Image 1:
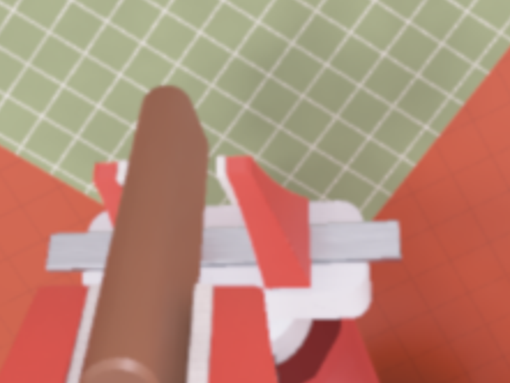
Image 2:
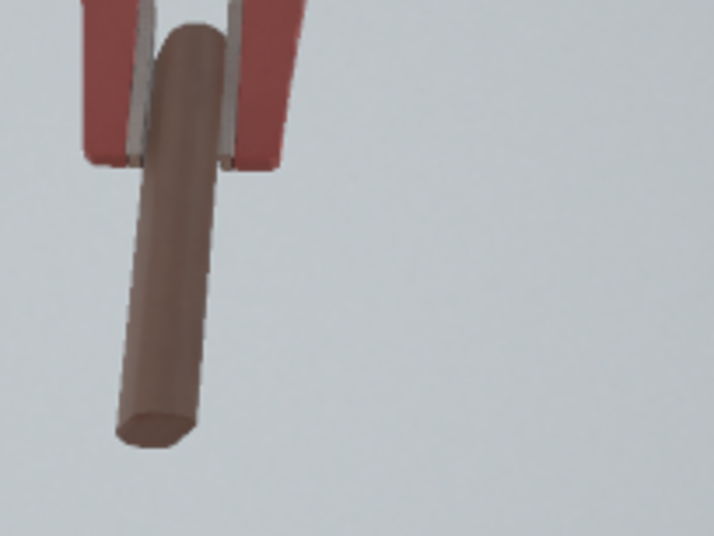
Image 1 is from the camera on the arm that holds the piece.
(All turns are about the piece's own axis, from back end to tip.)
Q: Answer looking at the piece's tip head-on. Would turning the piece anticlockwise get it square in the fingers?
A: yes
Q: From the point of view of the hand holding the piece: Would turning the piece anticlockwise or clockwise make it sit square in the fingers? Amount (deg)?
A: clockwise, 19.8°
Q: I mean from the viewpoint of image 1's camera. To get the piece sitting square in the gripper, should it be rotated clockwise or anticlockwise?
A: clockwise
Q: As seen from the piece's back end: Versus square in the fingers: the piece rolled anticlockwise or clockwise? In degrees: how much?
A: anticlockwise, 19.8°
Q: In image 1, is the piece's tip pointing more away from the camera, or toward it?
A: away
